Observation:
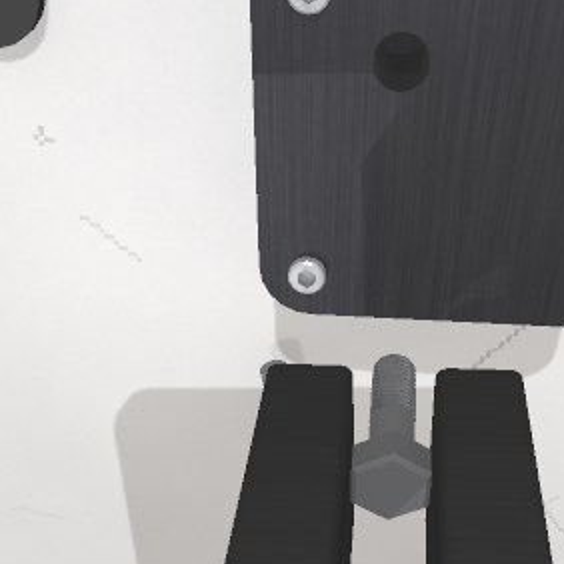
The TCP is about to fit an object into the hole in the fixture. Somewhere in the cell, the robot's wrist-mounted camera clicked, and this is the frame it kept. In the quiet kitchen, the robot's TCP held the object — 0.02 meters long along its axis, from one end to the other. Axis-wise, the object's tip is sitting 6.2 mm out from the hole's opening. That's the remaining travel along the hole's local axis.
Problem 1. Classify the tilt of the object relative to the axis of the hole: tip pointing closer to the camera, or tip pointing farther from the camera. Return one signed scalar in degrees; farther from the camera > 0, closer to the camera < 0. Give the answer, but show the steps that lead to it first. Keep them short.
Tip at (394, 370)
20 mm back along its center line: (390, 491)
If it were straight, that would be at (394, 493)
The difference has a component of 2.0 px closer to the camera
At about 7.35 px/mm, that's 2.0 / 7.35 = 0.3 mm
Its back end leans asin(0.3 / 20) = 1° that way, so its tip points farther from the camera
Answer: 1
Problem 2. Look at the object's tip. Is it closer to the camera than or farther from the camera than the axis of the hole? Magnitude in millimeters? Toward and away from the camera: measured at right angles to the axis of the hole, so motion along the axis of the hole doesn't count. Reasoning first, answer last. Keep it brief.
Tip at (394, 370), hole at (401, 62)
Gap along the axis ≈ 6.2 mm
Pushed straight in, it lands at (393, 339)
Its miss has a component of 273.7 px farther from the camera
Scale that way ≈ 8.49 px/mm
Offset = 273.7 / 8.49 = 32.2 mm
Answer: 32.2 mm farther
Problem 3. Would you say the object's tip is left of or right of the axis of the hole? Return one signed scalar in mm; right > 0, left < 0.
-1.2
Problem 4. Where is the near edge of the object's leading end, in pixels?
(393, 353)
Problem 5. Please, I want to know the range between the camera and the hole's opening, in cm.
9.1 cm
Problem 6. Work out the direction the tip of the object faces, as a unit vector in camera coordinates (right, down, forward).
[0.06, -0.64, 0.77]
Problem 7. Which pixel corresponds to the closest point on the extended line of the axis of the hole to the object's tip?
(402, 84)
